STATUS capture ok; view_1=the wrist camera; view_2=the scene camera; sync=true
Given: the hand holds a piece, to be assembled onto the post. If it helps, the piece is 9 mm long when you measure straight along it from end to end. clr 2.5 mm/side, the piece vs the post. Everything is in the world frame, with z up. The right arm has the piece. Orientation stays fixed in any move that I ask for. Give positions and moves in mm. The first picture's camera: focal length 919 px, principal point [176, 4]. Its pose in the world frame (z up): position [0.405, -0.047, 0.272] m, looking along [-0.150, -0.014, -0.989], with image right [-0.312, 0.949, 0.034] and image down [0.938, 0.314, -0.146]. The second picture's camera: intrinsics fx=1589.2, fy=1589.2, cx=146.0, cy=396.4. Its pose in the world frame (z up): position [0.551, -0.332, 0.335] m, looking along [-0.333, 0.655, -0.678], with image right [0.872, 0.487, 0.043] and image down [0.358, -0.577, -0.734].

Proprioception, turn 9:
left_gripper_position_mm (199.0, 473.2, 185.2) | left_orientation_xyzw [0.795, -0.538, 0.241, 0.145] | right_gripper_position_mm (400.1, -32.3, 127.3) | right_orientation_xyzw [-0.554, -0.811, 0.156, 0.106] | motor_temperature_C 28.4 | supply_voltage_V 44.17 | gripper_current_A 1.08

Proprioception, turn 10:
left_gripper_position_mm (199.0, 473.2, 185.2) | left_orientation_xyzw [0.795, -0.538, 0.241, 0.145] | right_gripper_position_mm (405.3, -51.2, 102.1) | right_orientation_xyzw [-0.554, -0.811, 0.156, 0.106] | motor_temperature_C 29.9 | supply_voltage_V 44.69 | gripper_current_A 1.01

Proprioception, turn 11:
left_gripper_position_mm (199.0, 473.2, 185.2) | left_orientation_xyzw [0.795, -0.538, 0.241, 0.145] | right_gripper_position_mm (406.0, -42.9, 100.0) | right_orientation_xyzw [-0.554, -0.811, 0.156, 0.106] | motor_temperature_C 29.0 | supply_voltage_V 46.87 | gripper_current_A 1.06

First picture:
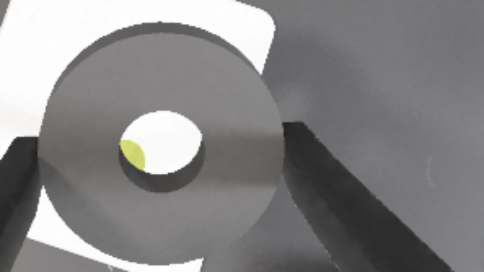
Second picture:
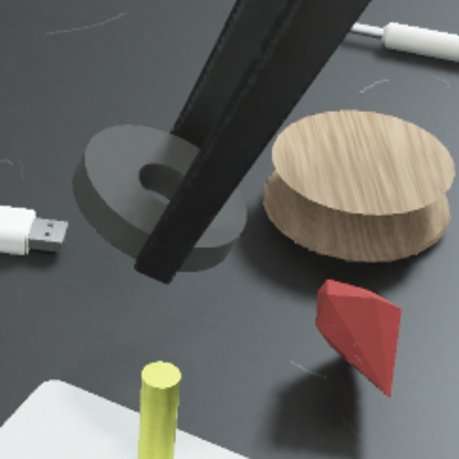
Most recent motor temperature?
29.0 C

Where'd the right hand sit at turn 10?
(405.3, -51.2, 102.1)

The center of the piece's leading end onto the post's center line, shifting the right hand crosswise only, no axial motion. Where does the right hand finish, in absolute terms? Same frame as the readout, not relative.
(414.0, -48.5, 100.0)

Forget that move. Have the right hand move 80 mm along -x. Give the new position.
(326.0, -42.9, 100.0)
